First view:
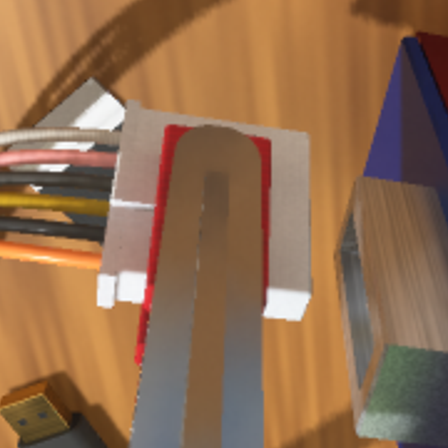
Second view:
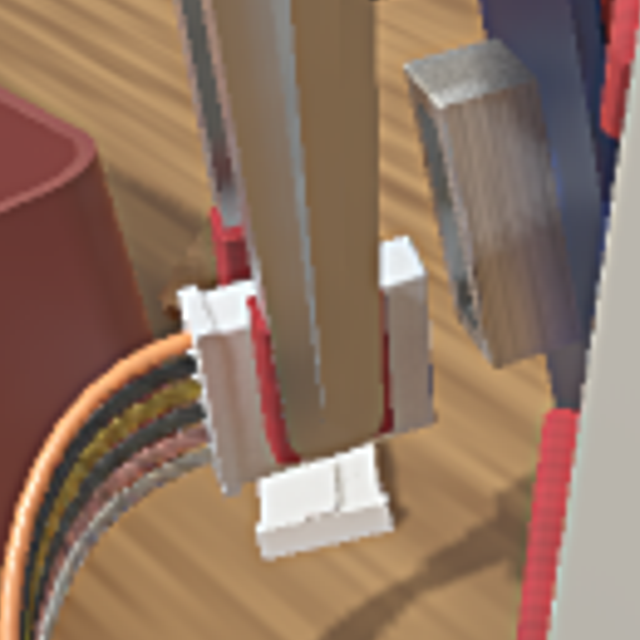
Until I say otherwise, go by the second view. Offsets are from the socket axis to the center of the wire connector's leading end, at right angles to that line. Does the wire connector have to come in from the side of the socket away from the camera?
Yes
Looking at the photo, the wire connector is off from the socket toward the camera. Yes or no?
No
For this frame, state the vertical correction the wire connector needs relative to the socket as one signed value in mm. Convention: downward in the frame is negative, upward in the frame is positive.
+11.9 mm
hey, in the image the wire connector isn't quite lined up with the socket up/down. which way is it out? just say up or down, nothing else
down
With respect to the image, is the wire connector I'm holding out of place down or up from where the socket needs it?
down
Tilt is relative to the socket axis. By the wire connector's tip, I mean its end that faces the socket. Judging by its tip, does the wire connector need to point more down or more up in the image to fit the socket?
up
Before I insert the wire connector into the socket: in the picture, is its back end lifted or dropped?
Lifted
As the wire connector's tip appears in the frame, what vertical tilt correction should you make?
Tip tilted up
